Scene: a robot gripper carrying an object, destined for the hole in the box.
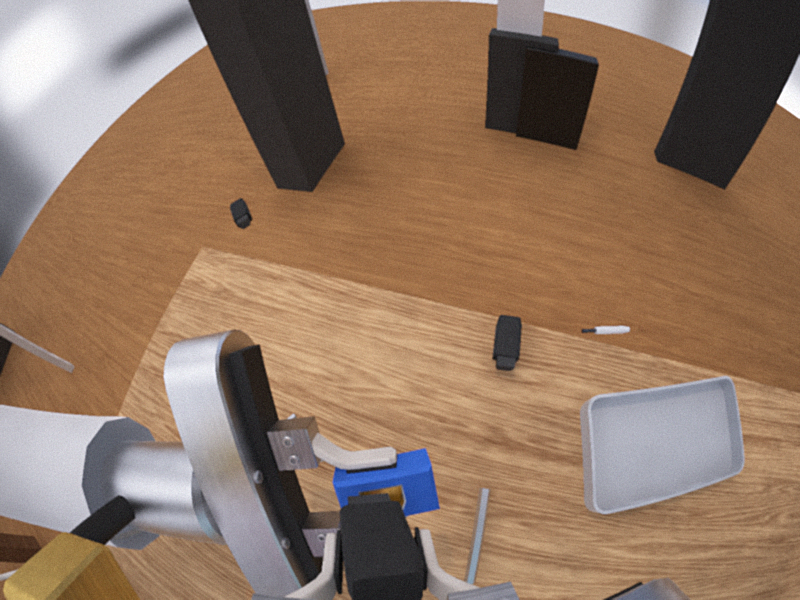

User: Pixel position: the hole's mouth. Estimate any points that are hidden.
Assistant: [383, 502]
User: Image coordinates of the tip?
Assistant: [368, 507]
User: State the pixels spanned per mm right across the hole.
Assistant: 2.7
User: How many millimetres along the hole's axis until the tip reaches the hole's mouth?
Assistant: 1.9 mm
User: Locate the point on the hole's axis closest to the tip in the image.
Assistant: [384, 505]
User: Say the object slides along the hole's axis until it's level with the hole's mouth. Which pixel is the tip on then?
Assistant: [368, 504]
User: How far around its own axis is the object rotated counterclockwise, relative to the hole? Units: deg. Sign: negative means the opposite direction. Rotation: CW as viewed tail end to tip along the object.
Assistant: -10
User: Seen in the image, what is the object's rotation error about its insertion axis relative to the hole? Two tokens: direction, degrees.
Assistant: clockwise 10
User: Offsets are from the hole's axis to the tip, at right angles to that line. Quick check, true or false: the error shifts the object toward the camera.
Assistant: False
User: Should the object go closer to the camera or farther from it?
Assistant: Closer
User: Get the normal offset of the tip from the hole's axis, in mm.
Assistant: 5.8 mm
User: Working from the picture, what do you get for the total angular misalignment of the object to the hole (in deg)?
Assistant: 7°
